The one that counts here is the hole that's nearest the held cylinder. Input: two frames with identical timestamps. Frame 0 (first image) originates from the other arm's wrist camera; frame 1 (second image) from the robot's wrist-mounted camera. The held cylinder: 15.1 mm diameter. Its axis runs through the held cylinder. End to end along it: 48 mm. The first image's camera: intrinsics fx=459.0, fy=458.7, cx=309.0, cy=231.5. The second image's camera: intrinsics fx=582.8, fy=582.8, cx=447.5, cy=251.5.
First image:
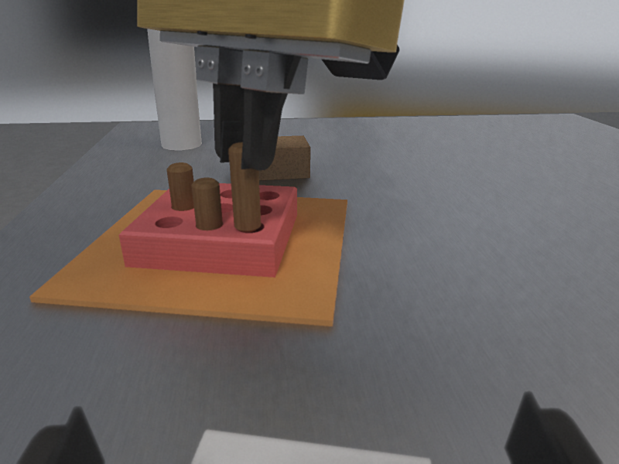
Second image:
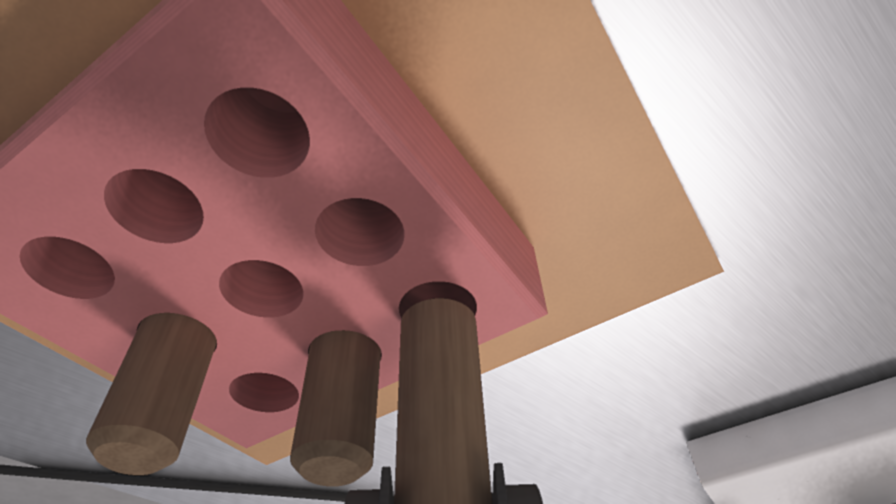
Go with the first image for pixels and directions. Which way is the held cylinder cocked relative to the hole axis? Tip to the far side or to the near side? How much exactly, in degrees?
0 degrees
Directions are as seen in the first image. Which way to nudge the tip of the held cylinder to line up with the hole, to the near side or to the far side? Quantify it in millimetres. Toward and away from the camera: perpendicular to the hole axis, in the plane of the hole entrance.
Far side, 2 mm
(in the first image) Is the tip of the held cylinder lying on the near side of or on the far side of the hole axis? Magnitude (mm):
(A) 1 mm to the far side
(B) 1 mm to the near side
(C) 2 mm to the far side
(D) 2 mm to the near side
D
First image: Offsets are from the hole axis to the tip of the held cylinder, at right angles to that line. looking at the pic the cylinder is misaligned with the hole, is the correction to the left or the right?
to the right
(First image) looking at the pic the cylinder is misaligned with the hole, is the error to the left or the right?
to the left
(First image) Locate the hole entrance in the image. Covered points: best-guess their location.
(250, 227)
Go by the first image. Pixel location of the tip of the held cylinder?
(247, 228)
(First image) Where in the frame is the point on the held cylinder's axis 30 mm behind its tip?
(244, 177)
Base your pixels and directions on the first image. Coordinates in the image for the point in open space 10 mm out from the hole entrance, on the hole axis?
(249, 211)
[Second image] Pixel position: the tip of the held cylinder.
(438, 317)
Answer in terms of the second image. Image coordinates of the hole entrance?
(438, 309)
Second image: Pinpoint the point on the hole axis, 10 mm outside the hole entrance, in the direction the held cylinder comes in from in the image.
(439, 348)
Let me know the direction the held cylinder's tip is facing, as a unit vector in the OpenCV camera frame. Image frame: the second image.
[-0.03, -0.67, 0.74]
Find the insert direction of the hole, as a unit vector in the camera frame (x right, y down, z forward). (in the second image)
[-0.03, -0.67, 0.74]
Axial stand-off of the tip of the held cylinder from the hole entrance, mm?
0 mm
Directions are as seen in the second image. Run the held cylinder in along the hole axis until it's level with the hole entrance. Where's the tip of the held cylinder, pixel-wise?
(438, 316)
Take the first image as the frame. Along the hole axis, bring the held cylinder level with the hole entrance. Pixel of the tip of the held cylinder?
(247, 228)
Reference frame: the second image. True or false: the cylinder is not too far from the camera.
False
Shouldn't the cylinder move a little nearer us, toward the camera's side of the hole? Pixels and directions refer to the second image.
Yes
